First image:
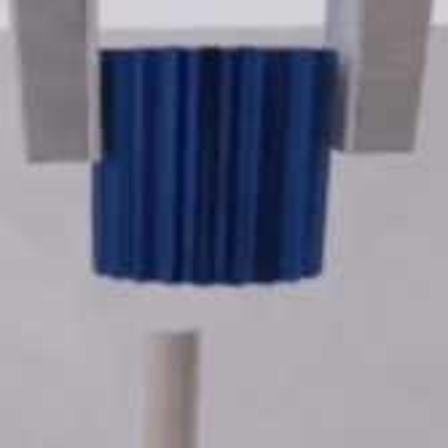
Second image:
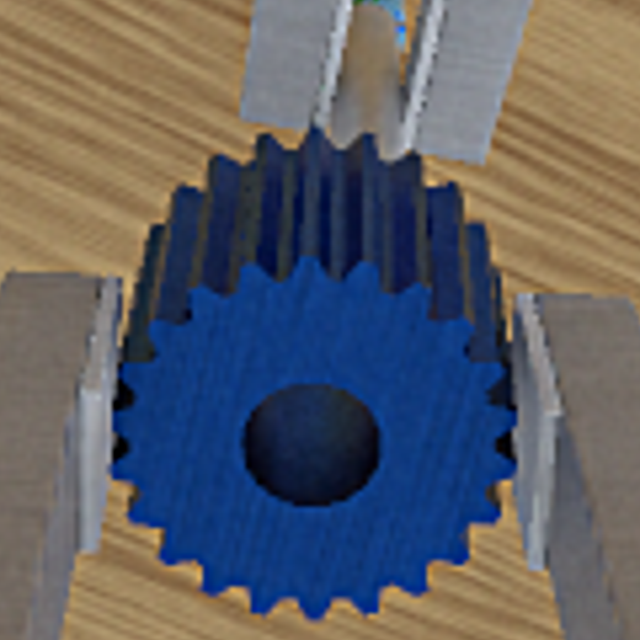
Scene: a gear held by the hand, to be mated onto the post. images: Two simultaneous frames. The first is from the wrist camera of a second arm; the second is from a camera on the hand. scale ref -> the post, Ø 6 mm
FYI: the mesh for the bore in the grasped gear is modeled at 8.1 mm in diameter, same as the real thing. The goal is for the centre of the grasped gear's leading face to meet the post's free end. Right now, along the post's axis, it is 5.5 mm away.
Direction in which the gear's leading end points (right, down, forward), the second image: [0.04, -0.47, 0.88]
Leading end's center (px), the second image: [318, 298]
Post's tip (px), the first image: [173, 325]
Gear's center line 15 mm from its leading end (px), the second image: [313, 403]
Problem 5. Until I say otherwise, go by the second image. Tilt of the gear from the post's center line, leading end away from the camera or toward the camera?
Toward
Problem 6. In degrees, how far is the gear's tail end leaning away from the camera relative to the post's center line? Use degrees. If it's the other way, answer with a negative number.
3
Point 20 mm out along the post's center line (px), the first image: [178, 117]
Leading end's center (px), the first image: [206, 271]
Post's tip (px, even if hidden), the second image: [369, 269]
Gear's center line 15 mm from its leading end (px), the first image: [211, 111]
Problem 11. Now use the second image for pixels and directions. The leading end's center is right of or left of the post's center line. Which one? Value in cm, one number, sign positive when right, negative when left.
-0.34
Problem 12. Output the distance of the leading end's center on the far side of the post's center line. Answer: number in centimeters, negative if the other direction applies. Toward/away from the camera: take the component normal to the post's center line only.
-0.01
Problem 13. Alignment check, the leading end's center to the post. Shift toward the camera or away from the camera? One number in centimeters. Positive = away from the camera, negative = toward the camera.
0.01
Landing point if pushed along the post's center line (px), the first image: [204, 324]
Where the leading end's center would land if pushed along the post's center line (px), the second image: [318, 268]
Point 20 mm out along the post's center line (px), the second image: [371, 391]
